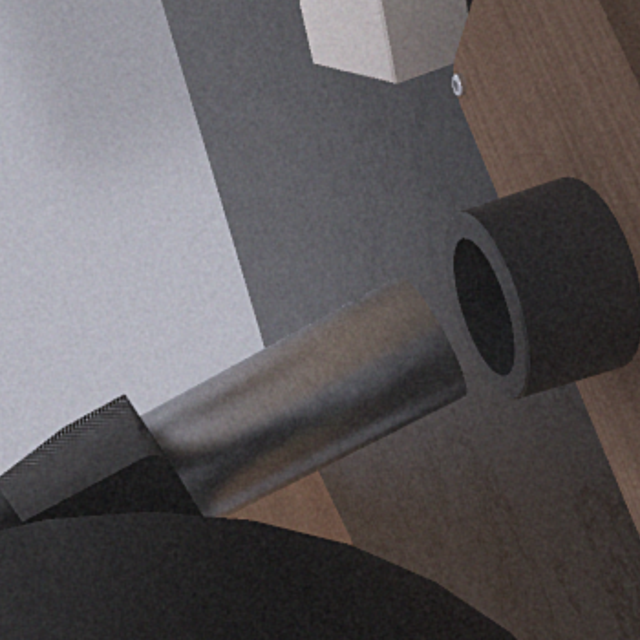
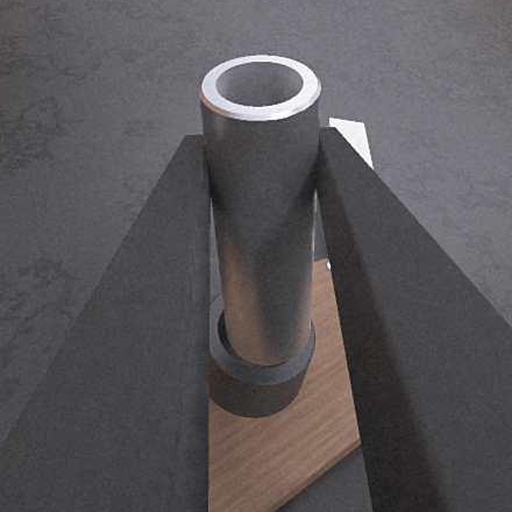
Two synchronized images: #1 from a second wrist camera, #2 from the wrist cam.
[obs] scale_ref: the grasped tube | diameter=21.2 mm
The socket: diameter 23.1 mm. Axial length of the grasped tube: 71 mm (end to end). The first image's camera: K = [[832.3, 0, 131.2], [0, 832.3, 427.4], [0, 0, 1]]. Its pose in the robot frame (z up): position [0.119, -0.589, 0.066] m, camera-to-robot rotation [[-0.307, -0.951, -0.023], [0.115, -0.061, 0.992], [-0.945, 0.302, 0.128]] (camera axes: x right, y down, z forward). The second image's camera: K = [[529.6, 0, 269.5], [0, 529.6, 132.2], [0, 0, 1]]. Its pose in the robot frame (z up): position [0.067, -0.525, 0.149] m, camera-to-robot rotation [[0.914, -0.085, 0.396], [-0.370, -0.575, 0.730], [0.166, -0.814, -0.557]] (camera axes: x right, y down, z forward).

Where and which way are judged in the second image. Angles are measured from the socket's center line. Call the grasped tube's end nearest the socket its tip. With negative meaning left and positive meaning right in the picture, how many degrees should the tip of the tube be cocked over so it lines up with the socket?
-10°
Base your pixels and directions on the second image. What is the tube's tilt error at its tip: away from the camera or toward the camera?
The tip is off by 4° away from the camera.
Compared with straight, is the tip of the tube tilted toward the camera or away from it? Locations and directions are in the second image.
The tip is tilted 4° away from the camera.
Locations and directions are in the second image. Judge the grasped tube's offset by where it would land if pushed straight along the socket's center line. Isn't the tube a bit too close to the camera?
Yes
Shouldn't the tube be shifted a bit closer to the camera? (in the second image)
No
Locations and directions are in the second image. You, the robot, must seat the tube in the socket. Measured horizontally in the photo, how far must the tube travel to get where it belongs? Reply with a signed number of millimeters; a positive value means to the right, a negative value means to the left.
-1.9 mm
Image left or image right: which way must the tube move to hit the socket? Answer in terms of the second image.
Image left
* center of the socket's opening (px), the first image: x=482, y=307
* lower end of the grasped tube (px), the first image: x=430, y=336
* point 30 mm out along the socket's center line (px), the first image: x=300, y=365
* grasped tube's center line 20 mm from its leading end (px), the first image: x=313, y=397
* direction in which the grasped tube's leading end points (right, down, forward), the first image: [0.87, -0.47, -0.17]
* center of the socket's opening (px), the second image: x=259, y=329
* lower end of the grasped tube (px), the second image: x=268, y=325
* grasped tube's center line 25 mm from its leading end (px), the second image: x=265, y=259
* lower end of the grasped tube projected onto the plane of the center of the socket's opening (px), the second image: x=261, y=349
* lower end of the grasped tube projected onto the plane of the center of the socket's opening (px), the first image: x=497, y=315
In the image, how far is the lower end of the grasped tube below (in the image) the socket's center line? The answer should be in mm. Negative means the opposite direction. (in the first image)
+1.8
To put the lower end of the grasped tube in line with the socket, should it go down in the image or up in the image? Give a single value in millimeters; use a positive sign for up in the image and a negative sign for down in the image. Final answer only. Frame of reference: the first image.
+1.8
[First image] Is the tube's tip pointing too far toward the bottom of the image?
No
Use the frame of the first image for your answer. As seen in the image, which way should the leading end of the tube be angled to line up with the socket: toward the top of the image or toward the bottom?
bottom
